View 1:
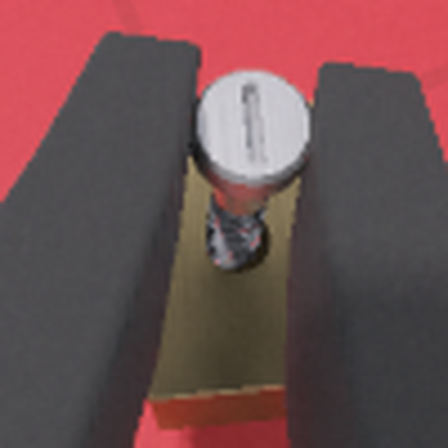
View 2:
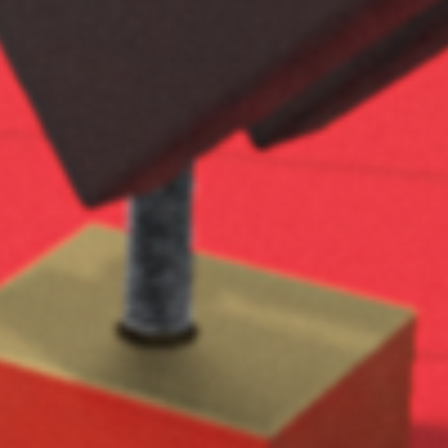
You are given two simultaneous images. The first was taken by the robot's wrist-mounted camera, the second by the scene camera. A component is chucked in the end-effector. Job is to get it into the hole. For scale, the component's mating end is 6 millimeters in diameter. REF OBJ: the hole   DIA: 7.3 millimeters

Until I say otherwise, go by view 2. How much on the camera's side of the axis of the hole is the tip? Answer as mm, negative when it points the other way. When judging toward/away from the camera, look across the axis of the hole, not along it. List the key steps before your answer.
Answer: View 2: tip at (157, 321), hole at (156, 330)
View 1: tip at (230, 243), hole at (238, 240)
Let g be the gap along the axis, d the offset away from view 2's camera, and s the offset to the right in view 2
s ≈ 0.1 mm
In view 2 it looks 0.8 mm out along the axis: 0.89 g + 0.45 d = 0.8
In view 1 it looks -0.9 mm across the axis (right is positive): 0.83 d + 0.56 s = -0.9
Solving: g = 1.5 mm, d = -1.2 mm
So: 1.2

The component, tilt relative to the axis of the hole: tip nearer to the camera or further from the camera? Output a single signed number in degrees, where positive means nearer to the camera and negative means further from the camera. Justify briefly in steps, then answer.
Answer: Tip at (157, 321)
10 mm back along its center line: (160, 210)
If it were straight, that would be at (161, 214)
The difference has a component of 4.0 px further from the camera
At about 4.95 px/mm, that's 4.0 / 4.95 = 0.8 mm
Its top leans asin(0.8 / 10) = 5° that way, so its tip points nearer to the camera
So: 5

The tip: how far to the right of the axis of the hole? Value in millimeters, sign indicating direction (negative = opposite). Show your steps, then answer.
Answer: Tip at (157, 321), hole at (156, 330)
Gap along the axis ≈ 1.4 mm
Pushed straight in, it lands at (157, 336)
Its miss has a component of 0.7 px to the right
Scale that way ≈ 11.8 px/mm
Offset = 0.7 / 11.8 = 0.1 mm
So: 0.1

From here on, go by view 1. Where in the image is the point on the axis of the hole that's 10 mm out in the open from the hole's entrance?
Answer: (238, 215)

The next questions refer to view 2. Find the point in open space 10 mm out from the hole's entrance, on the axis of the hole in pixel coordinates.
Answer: (160, 224)

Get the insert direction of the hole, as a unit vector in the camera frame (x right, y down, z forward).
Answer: [0.02, 0.91, 0.41]

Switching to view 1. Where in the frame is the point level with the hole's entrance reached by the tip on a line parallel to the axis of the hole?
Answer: (230, 246)
